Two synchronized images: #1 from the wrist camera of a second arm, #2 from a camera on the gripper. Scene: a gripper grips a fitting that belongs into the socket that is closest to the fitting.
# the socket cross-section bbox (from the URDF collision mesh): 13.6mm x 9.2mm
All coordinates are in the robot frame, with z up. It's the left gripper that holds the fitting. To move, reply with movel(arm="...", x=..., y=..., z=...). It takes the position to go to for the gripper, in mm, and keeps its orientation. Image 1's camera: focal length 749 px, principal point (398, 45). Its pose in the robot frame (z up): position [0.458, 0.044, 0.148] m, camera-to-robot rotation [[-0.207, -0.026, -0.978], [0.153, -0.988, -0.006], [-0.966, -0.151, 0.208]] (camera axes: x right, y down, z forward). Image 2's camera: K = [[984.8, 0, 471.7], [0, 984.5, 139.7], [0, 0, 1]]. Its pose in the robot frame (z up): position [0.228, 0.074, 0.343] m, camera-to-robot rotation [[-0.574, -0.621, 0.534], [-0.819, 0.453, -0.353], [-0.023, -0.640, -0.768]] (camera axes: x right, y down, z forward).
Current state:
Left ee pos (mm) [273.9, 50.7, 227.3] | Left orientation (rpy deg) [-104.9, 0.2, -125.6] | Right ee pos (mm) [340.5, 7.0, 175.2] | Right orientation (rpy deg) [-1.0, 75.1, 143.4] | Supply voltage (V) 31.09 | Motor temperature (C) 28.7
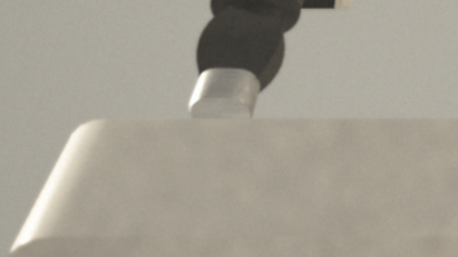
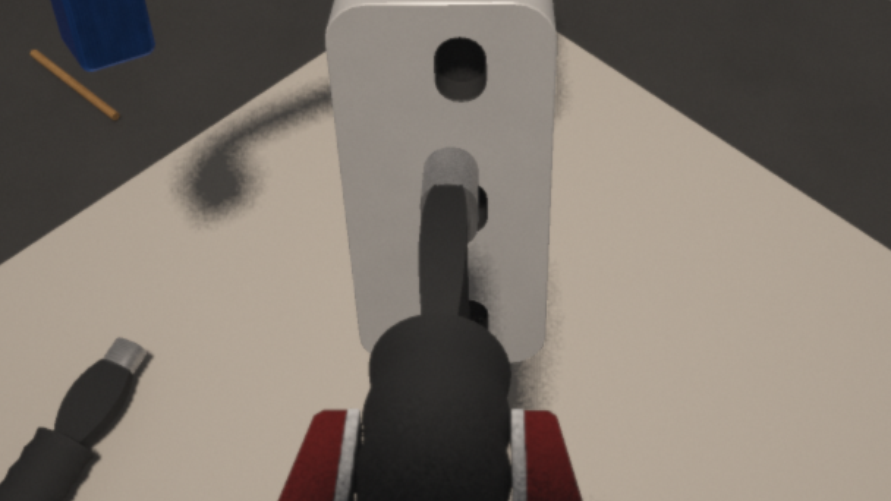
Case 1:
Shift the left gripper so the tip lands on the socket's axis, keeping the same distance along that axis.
movel(arm="left", x=274.0, y=49.6, z=230.0)
